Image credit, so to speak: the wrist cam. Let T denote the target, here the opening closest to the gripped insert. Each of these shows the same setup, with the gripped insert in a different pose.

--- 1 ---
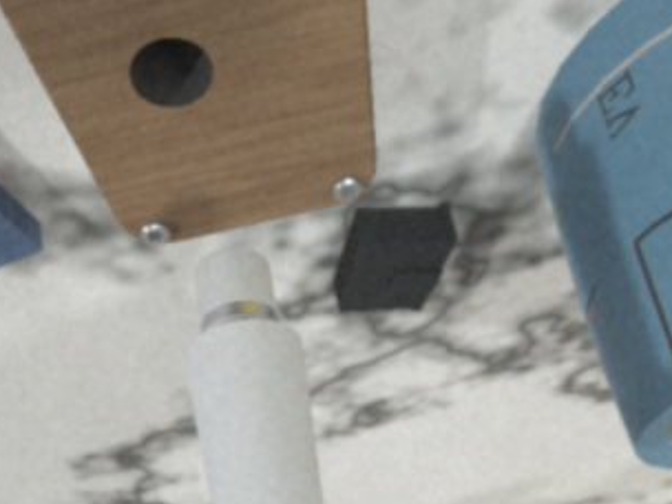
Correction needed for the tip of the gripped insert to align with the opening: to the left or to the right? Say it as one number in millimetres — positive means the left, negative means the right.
4

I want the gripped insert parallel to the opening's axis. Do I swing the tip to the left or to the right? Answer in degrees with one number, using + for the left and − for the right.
0.2

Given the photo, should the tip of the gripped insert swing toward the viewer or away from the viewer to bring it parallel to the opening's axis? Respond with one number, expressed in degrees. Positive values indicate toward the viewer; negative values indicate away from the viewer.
0.0

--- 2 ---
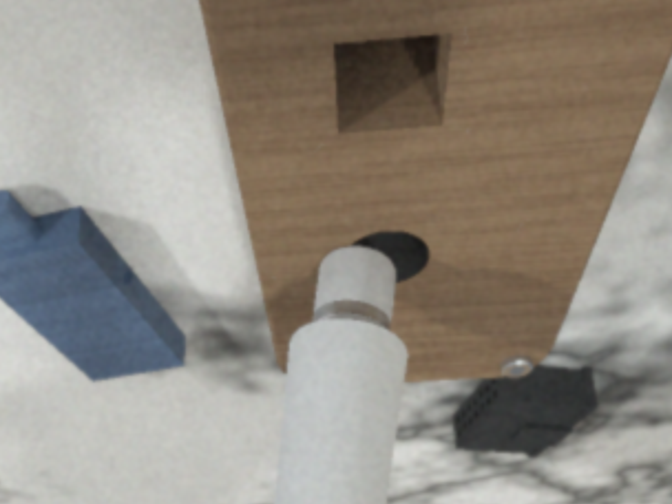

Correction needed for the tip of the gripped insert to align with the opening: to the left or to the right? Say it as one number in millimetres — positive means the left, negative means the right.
-4

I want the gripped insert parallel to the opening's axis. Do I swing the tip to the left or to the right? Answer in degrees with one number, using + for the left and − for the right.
8.4
